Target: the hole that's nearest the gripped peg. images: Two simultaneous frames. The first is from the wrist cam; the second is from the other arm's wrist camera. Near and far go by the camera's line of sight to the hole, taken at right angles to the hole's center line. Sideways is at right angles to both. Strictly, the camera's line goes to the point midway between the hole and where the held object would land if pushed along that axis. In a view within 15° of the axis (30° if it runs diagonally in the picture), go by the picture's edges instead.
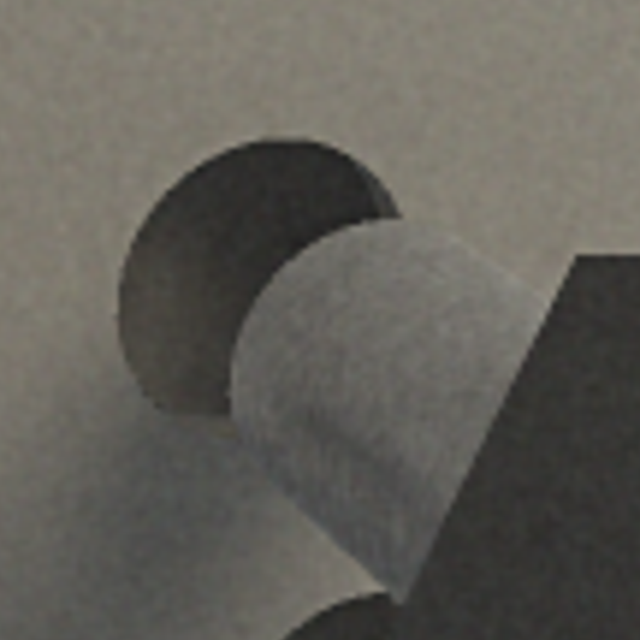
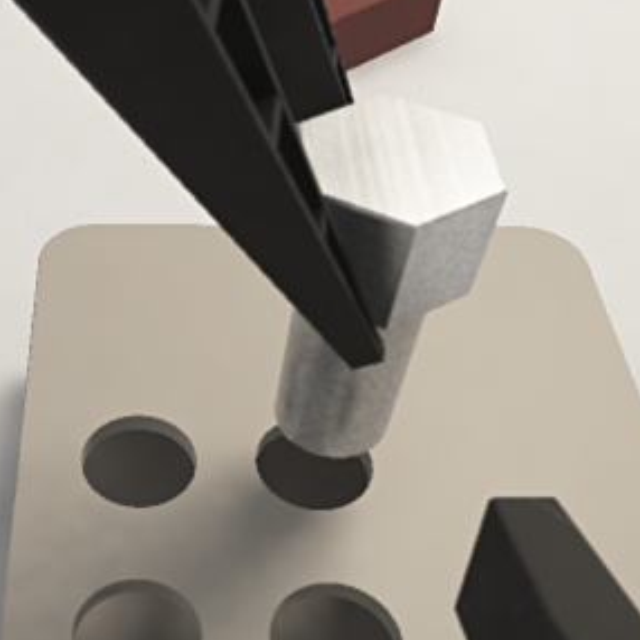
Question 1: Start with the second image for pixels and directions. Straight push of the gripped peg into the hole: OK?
Yes. It's lined up and straight, so guide it straight in.
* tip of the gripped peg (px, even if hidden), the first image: [358, 355]
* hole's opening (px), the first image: [268, 292]
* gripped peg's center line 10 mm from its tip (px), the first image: [426, 409]
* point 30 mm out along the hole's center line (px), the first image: [465, 451]
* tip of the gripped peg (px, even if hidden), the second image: [329, 419]
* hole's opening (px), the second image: [313, 462]
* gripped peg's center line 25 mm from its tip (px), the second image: [354, 322]
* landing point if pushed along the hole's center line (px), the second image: [317, 462]
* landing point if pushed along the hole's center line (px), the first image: [277, 291]
